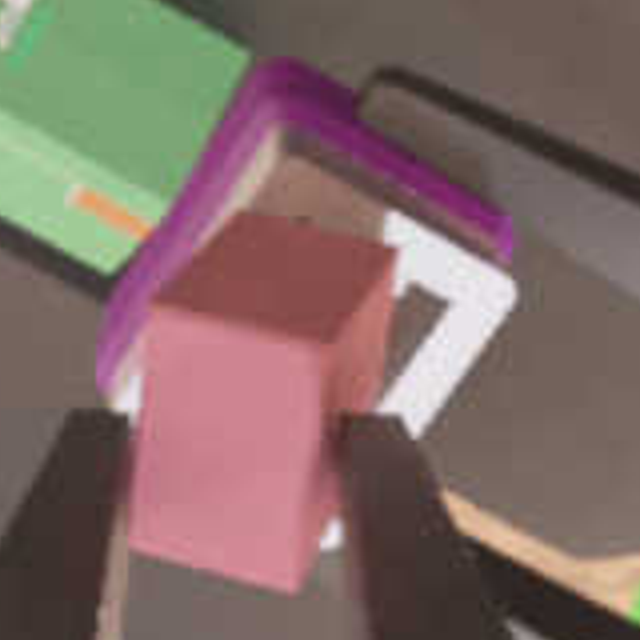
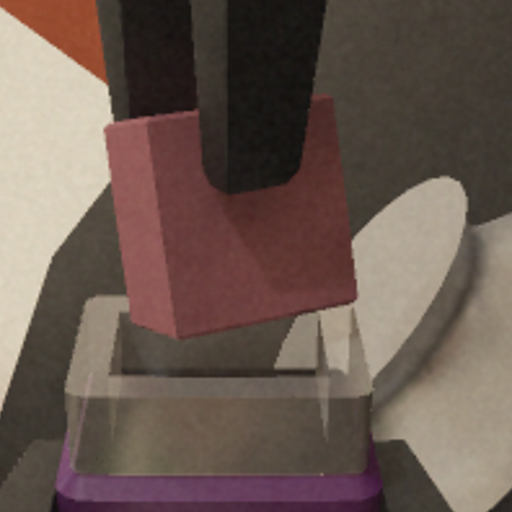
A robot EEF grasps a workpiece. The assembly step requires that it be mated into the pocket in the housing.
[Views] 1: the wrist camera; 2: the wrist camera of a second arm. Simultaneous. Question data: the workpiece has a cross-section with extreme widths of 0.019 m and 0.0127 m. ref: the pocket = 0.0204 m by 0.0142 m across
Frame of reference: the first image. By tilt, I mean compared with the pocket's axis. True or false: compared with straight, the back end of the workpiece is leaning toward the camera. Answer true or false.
true
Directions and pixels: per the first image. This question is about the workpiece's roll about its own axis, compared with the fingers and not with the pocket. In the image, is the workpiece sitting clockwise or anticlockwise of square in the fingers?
clockwise
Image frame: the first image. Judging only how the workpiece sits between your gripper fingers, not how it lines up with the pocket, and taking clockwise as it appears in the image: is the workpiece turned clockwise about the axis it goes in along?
Yes
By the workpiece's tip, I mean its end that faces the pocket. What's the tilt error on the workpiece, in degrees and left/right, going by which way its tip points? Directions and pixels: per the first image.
17° right
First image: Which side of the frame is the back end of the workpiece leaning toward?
Left
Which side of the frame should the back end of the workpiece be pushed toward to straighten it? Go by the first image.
Right
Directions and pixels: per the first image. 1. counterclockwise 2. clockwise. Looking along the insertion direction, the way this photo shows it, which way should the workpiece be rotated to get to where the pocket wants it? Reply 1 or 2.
2
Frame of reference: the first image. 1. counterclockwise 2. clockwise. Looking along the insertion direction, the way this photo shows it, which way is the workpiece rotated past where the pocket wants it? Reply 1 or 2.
1
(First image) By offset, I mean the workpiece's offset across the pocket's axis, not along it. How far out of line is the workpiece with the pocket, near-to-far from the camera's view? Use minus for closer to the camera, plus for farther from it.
-3.0 mm
